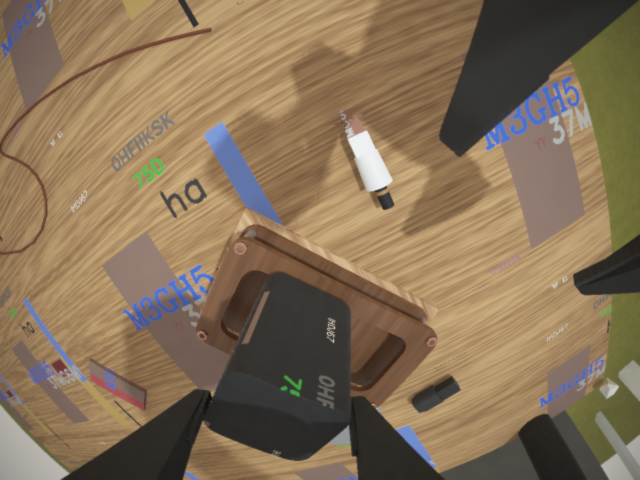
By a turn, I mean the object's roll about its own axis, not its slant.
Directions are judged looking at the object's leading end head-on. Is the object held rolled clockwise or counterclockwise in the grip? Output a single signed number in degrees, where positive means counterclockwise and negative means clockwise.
26.9

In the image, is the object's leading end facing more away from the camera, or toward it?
away

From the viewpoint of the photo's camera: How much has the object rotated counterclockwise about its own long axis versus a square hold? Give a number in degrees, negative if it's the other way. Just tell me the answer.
-26.9
